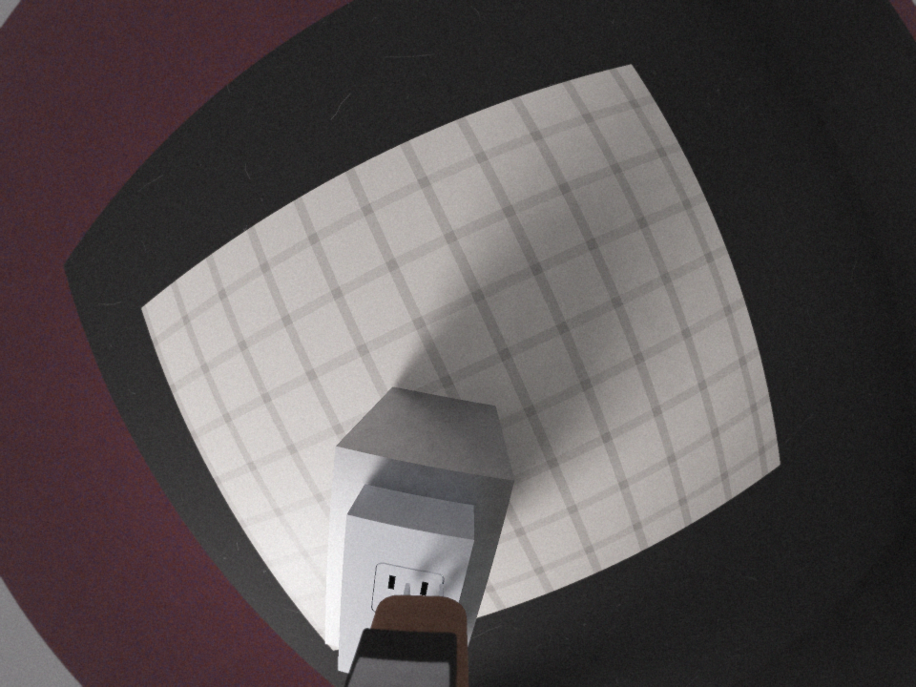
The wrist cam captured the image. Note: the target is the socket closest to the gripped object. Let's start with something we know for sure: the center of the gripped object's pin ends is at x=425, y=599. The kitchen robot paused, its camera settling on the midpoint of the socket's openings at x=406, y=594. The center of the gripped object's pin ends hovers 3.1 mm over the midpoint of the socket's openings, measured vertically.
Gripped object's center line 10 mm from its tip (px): x=423, y=615
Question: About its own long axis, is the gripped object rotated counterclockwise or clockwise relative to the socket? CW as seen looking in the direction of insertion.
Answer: Counterclockwise
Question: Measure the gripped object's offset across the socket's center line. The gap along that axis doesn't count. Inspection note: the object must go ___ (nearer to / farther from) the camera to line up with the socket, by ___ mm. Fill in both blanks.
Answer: Farther from, 2.0 mm
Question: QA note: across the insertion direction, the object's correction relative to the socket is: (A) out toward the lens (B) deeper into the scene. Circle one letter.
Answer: B
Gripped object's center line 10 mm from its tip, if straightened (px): x=422, y=616
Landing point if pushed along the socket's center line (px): x=426, y=595
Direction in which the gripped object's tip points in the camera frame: [0.00, 0.00, 1.00]
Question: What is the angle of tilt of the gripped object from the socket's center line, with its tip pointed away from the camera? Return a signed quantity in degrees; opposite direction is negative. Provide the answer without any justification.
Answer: 6
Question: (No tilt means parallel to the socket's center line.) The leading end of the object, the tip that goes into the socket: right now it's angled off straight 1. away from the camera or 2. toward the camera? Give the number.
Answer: 1
